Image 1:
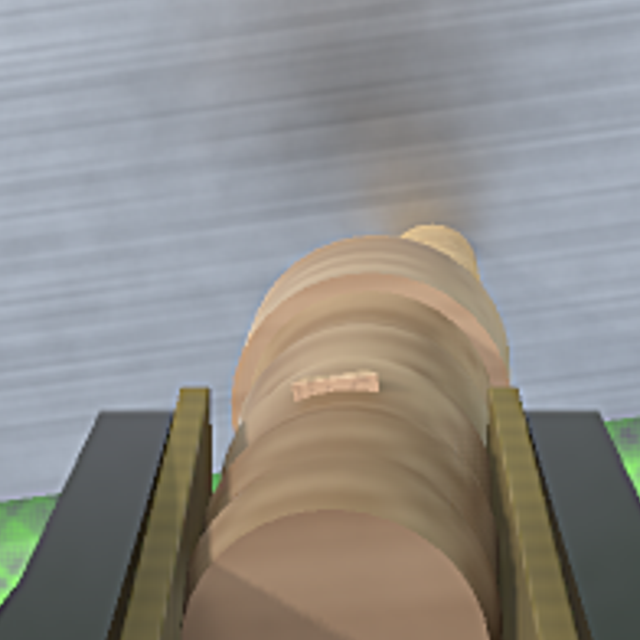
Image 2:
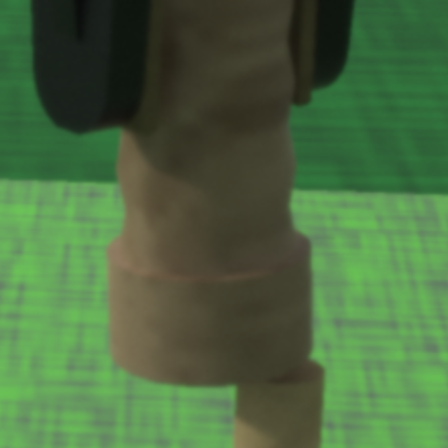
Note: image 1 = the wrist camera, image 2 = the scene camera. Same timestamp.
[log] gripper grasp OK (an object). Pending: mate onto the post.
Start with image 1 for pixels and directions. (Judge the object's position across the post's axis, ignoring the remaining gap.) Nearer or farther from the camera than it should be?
nearer
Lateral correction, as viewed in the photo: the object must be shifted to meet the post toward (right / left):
Right
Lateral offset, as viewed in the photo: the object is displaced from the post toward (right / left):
Left
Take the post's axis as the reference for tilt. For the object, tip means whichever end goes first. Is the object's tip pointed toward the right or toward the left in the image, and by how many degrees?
Toward the right, 3°
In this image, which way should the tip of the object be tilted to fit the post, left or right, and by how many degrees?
Left, 3 degrees
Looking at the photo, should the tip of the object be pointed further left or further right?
It should be pointed further left.
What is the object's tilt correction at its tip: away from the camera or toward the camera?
The tip needs 2° toward the camera.
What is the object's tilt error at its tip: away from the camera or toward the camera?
The tip is off by 2° away from the camera.
